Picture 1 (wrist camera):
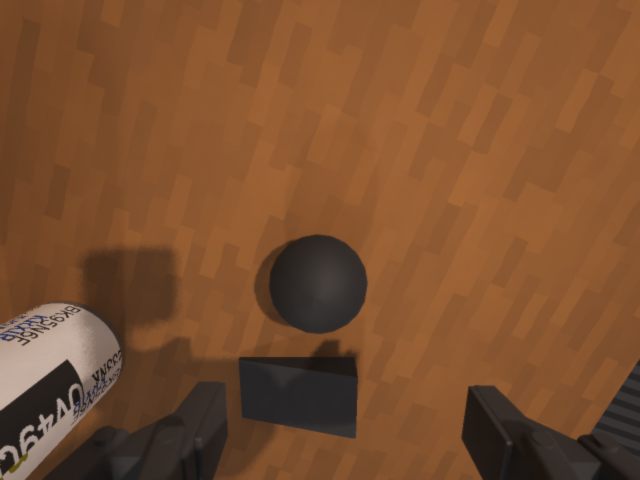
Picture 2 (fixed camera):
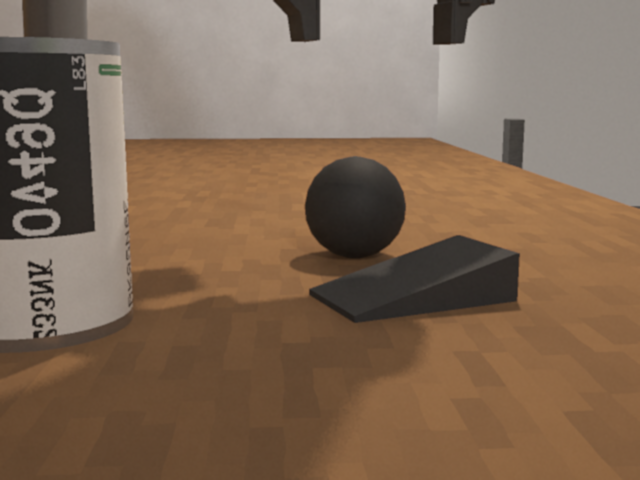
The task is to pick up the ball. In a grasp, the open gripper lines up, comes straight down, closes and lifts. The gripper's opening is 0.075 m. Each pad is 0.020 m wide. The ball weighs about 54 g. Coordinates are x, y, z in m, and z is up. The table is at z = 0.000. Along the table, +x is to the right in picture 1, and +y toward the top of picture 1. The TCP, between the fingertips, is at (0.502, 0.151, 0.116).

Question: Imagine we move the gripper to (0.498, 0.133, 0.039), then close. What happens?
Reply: It slips out as the fingers close.
